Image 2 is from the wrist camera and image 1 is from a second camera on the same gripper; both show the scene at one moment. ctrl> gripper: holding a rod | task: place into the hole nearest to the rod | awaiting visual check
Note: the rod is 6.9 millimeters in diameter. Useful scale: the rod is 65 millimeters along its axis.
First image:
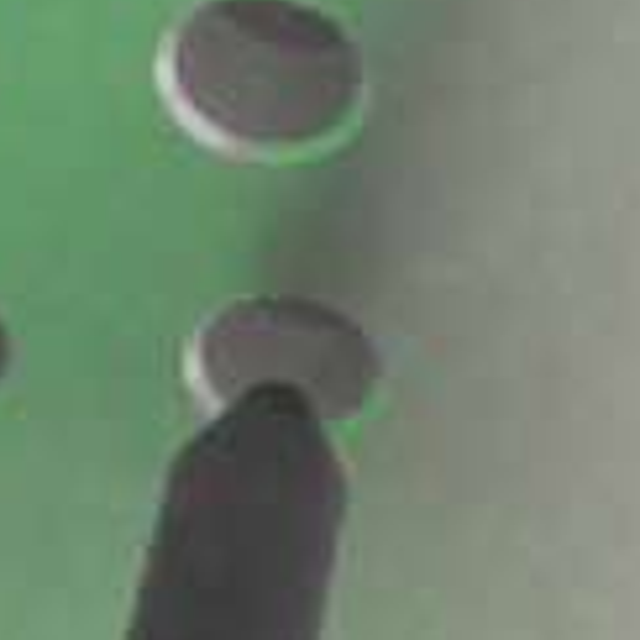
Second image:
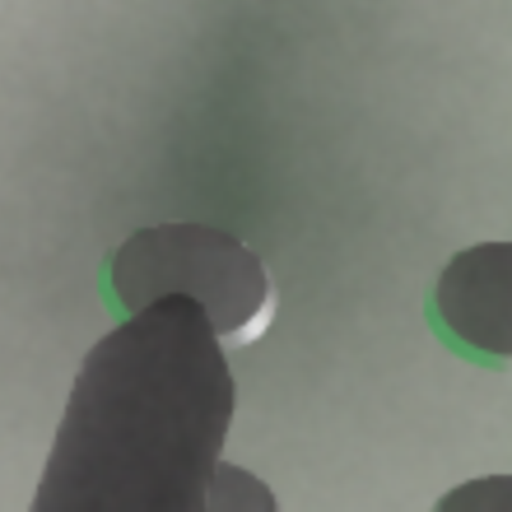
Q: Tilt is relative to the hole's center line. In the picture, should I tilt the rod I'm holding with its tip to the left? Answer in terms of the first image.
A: No
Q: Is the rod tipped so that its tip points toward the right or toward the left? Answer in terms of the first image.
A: Its tip points toward the left.
